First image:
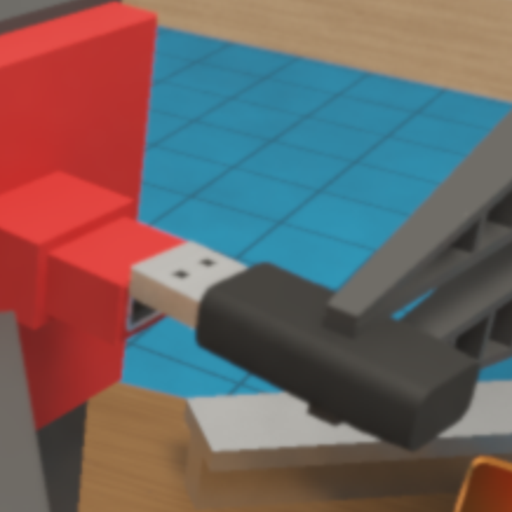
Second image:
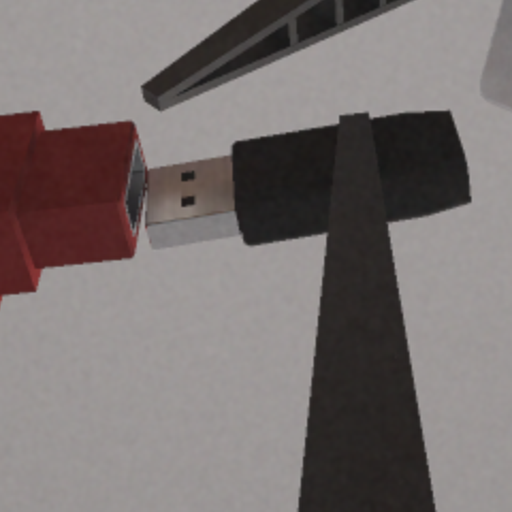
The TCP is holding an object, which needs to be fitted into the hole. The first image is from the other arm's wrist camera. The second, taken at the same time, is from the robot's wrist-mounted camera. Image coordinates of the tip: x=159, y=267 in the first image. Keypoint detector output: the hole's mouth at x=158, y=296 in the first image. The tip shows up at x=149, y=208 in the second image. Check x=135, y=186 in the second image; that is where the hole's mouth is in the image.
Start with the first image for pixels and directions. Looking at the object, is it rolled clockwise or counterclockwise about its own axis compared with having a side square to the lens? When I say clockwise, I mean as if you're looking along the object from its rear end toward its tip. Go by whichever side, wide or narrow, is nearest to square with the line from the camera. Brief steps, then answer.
Across its tip, its midline runs from x=157, y=282 to x=161, y=252
Square to the camera, that would run from x=151, y=282 to x=167, y=252
So it's rolled about 33° counterclockwise
Answer: counterclockwise
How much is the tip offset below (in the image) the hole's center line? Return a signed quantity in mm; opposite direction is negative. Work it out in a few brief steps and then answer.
Tip at x=159, y=267, hole at x=158, y=296
Gap along the axis ≈ 0.6 mm
Pushed straight in, it lands at x=155, y=266
Its miss has a component of 26.2 px up in the image
Scale that way ≈ 7.43 px/mm
Offset = 26.2 / 7.43 = 3.5 mm
Answer: -3.5
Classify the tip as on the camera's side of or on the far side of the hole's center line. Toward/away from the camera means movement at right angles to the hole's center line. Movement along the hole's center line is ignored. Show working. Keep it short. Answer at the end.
The first image: tip at x=159, y=267, hole at x=158, y=296
The second image: tip at x=149, y=208, hole at x=135, y=186
Let g be the gap along the axis, d the offset away from the first image's camera, and s the offset downward in the first image
s ≈ -3.5 mm
In the first image it looks -1.5 mm out along the axis: 0.87 g + 0.49 d + 0.01 s = -1.5
In the second image it looks 1.6 mm out along the axis: 0.98 g - 0.22 d - 0.02 s = 1.6
Solving: g = 0.6 mm, d = -4.1 mm
Answer: camera's side
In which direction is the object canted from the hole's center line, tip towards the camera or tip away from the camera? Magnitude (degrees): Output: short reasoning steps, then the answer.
Tip at x=159, y=267
30 mm back along its center line: x=352, y=361
If it were straight, that would be at x=363, y=353
The difference has a component of 6.0 px towards the camera
At about 3.09 px/mm, that's 6.0 / 3.09 = 1.9 mm
Its rear end leans asin(1.9 / 30) = 4° that way, so its tip points away from the camera
Answer: away, 4°
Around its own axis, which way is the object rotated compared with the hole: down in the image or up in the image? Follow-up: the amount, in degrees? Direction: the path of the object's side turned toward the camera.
0°
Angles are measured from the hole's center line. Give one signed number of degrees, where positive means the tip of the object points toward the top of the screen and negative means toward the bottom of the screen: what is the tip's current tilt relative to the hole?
3
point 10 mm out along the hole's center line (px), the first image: x=220, y=322
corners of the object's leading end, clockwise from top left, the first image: x=130, y=265, x=190, y=240, x=186, y=269, x=127, y=296
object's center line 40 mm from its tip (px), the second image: x=444, y=158
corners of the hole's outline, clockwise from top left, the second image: x=136, y=143, x=144, y=171, x=133, y=232, x=125, y=203
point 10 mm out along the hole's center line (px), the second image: x=210, y=178
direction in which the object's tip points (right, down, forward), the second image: [-0.99, 0.17, 0.00]
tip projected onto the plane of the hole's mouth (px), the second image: x=144, y=209
